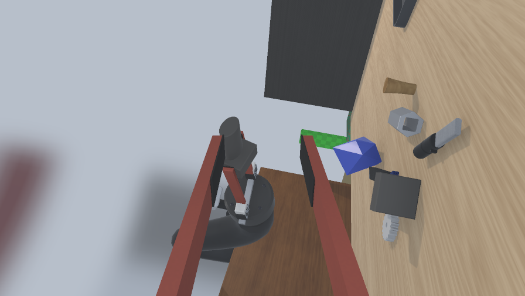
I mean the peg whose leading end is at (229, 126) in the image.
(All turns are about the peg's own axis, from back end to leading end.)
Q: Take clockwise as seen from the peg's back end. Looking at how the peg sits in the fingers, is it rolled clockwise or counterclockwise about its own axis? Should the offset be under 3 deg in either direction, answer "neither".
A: counterclockwise
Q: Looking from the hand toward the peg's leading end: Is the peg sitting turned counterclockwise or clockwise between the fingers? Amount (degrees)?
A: 18 deg counterclockwise
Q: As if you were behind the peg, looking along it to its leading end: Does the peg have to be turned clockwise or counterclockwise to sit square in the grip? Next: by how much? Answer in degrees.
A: 18 deg clockwise
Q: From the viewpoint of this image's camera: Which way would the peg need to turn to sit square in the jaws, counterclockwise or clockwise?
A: counterclockwise
